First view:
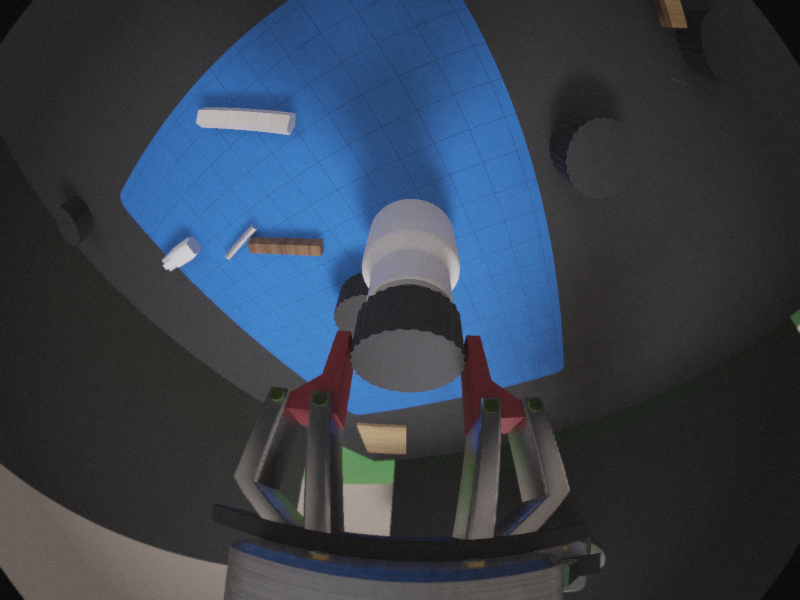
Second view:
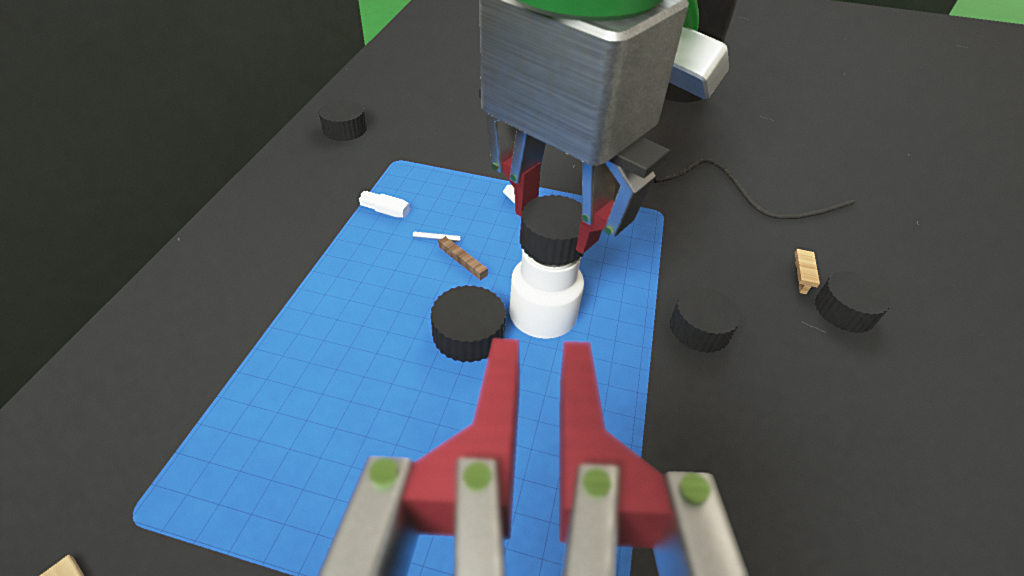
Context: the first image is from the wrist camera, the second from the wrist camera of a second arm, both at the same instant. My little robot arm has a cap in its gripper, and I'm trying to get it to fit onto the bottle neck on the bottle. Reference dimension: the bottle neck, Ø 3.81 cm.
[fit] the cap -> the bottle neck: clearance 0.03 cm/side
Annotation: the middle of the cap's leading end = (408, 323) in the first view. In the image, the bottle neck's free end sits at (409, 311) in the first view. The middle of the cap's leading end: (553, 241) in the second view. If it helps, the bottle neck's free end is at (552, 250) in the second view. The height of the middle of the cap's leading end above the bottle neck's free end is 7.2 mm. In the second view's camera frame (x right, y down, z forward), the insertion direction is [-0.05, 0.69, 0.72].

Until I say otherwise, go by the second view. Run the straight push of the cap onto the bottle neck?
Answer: Yes. It's lined up and straight, so push it straight on.
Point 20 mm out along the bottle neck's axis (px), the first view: (408, 348)
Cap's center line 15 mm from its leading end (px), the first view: (407, 353)
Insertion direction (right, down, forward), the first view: [0.06, -0.71, 0.70]
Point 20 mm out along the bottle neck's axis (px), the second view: (555, 226)
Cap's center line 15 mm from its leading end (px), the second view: (555, 223)
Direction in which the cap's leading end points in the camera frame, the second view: [-0.05, 0.69, 0.73]
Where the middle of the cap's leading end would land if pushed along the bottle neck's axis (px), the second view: (552, 250)
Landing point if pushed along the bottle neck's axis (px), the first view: (409, 311)
